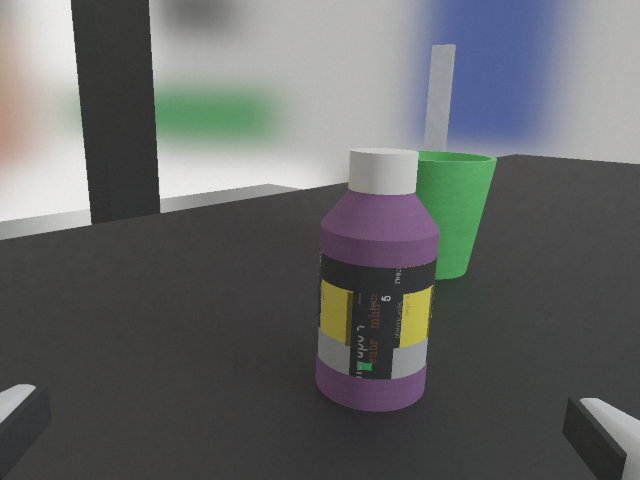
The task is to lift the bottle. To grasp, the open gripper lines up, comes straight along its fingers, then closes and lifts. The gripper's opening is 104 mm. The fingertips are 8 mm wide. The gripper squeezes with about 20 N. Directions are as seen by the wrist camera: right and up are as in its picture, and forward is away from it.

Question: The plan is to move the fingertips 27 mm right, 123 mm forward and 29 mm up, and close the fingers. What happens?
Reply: It's held firmly, and lifts cleanly.
